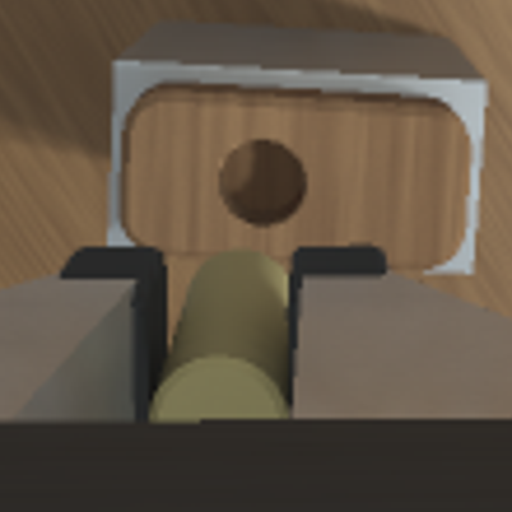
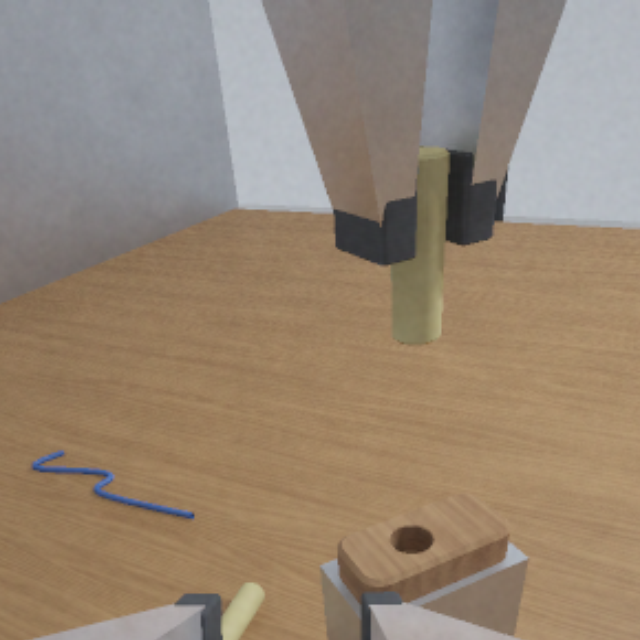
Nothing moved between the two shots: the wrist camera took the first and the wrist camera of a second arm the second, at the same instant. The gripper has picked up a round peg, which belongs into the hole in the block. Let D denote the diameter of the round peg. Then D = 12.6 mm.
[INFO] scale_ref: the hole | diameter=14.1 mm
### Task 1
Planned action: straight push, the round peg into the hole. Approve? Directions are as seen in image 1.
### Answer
Yes. It's lined up and straight, so guide it straight in.
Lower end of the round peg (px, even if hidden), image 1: [241, 299]
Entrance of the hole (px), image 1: [261, 183]
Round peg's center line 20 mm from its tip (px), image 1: [231, 353]
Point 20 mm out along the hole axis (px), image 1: [256, 210]
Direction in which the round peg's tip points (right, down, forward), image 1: [-0.01, -0.14, 0.99]
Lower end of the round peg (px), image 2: [416, 336]
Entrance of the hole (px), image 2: [411, 538]
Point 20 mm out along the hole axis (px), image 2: [412, 488]
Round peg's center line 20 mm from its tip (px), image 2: [417, 254]
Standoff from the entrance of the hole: 68 mm
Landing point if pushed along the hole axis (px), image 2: [411, 538]
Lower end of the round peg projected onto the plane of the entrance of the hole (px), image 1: [261, 183]
